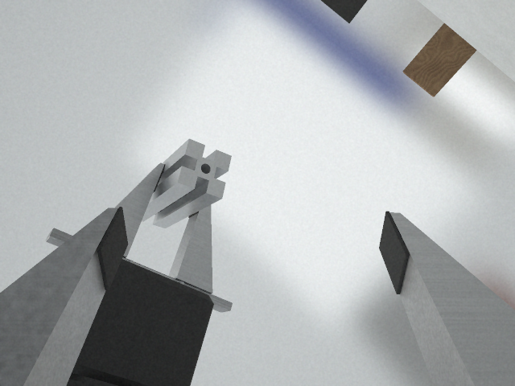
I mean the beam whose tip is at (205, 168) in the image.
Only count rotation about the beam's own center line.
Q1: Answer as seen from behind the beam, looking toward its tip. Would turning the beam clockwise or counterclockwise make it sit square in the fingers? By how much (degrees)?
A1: Counterclockwise, 7 deg
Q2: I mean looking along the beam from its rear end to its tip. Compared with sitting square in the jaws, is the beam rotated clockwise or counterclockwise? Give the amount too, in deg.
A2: Clockwise, 7 deg
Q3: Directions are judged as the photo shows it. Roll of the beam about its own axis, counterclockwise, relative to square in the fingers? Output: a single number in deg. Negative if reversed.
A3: 7
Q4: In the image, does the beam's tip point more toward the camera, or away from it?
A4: Toward
